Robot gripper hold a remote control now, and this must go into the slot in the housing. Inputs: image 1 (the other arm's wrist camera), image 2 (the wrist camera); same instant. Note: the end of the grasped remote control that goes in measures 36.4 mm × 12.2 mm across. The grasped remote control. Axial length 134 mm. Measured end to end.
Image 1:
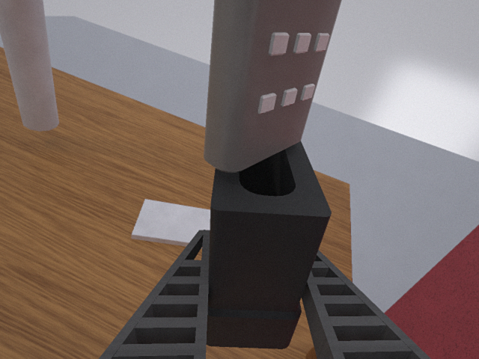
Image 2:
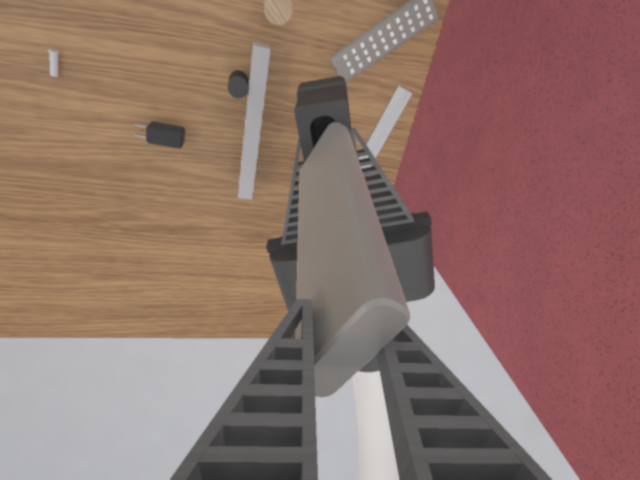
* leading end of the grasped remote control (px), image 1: (256, 148)
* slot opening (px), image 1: (263, 156)
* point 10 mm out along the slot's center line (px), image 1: (268, 124)
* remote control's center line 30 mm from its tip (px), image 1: (279, 32)
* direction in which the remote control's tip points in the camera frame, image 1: [-0.13, 0.81, 0.57]
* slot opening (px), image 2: (327, 152)
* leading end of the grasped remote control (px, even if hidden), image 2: (323, 153)
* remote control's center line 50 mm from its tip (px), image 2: (328, 195)
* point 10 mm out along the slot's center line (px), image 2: (327, 159)
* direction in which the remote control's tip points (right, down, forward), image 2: [-0.03, -0.56, 0.83]
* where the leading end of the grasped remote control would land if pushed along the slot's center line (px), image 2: (323, 152)
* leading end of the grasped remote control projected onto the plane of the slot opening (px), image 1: (256, 154)
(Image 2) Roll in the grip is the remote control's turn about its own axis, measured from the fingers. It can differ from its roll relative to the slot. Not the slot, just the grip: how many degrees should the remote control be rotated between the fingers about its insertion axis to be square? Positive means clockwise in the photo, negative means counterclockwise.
-28°
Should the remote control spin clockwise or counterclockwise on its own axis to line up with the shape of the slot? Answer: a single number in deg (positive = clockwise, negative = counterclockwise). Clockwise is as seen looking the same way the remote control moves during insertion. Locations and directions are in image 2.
-42
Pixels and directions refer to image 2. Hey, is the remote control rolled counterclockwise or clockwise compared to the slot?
clockwise
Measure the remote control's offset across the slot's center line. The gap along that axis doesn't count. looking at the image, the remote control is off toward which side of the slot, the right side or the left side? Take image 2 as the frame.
the left side
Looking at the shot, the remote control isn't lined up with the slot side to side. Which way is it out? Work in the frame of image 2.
Left
